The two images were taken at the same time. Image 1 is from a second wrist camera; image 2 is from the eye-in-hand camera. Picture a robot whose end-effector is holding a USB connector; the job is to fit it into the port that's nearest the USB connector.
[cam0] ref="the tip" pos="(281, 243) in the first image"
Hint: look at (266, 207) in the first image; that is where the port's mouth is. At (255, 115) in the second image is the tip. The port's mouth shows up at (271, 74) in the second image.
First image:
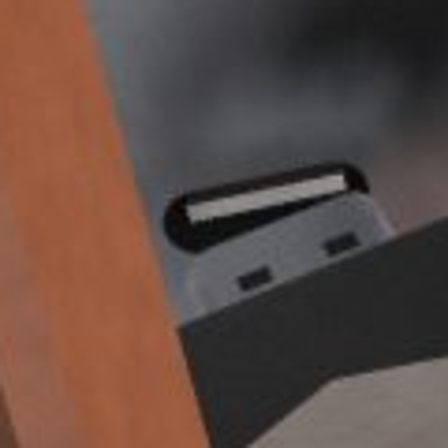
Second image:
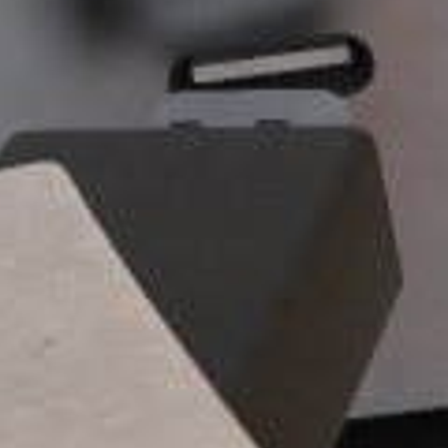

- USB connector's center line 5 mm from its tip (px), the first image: (317, 310)
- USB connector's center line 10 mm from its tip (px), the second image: (181, 246)
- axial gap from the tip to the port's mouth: 3.0 mm
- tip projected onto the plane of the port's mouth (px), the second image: (255, 76)
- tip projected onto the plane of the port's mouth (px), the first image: (281, 204)
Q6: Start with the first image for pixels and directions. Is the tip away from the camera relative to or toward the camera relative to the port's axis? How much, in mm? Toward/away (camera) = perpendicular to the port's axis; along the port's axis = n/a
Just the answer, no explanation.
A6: toward, 0.1 mm
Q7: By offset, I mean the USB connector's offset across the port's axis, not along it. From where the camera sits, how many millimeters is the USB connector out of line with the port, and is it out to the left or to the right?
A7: 0.6 mm, to the right
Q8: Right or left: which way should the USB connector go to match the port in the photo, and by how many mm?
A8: Left, 0.6 mm
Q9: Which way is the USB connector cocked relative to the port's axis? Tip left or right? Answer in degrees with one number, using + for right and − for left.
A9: -16
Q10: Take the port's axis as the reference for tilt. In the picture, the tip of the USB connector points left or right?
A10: left
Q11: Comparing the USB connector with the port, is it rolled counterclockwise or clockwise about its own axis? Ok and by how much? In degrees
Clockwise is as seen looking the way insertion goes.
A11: counterclockwise, 2°
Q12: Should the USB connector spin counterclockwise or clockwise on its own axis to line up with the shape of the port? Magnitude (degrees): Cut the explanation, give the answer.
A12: clockwise, 2°
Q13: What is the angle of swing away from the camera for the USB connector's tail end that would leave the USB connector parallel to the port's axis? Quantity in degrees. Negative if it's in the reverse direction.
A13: -1
